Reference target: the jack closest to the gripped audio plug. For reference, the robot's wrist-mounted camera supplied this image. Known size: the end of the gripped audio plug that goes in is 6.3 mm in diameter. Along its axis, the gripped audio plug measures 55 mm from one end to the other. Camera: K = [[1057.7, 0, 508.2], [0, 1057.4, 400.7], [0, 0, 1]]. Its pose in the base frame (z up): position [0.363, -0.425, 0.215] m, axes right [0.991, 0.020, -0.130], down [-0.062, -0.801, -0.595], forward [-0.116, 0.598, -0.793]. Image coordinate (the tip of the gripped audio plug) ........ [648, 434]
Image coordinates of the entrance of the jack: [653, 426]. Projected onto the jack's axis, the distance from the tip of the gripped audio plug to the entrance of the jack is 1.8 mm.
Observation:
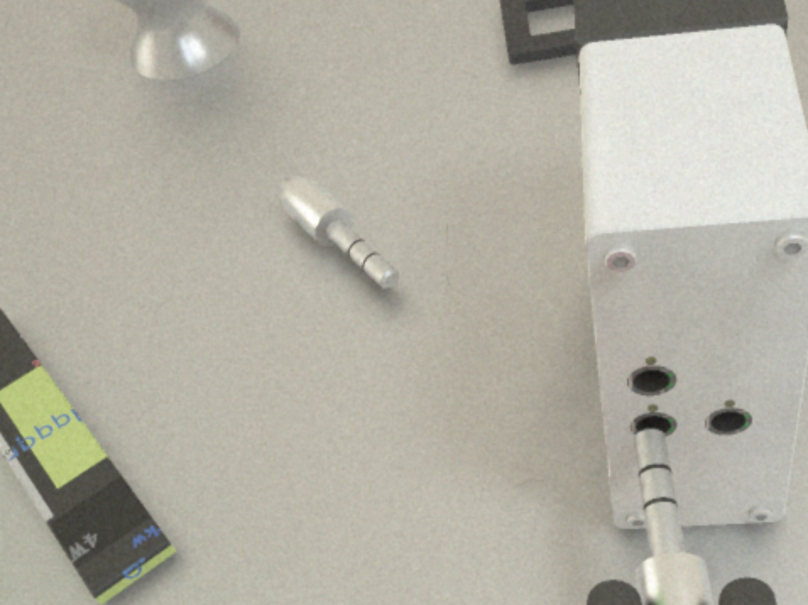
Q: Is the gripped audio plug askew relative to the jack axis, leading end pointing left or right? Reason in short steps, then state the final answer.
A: Leading end at [648, 434]
30 mm back along its center line: [670, 570]
If it were straight, that would be at [658, 570]
The difference has a component of 12.1 px right
At about 5.59 px/mm, that's 12.1 / 5.59 = 2.2 mm
Its back end leans asin(2.2 / 30) = 4° that way, so its leading end points left
So: Left

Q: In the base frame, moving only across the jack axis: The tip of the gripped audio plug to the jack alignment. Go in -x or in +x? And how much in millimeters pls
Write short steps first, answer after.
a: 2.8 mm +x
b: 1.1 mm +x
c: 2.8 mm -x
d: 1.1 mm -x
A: Move right ≈ 1.1 mm, along [1.00, 0.00, 0.02]
Move away from the camera ≈ -0.3 mm, along [0.02, 0.00, -1.00]
x: 1.1 × 1.0 + -0.3 × 0.02 = 1.1 mm
So: b

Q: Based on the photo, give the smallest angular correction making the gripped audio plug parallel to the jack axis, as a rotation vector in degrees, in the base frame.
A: [0, 0, -4]

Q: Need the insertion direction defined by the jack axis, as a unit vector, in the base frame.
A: [0.00, 1.00, 0.00]

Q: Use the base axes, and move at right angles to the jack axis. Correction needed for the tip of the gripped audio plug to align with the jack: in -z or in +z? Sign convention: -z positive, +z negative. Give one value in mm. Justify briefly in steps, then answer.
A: Move right ≈ 1.1 mm, along [1.00, 0.00, 0.02]
Move away from the camera ≈ -0.3 mm, along [0.02, 0.00, -1.00]
z: 1.1 × 0.02 + -0.3 × -1.0 = 0.3 mm
So: -0.3
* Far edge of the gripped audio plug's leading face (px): [649, 441]
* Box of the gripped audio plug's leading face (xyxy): [637, 428, 659, 441]
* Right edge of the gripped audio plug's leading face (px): [659, 433]
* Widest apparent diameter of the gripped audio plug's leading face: 23 px
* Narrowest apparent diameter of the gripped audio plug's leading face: 13 px
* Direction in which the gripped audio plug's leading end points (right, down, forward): [-0.05, -0.80, 0.60]
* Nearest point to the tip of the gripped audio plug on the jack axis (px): [654, 433]
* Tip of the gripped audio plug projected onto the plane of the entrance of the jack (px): [648, 427]
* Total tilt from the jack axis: 4°
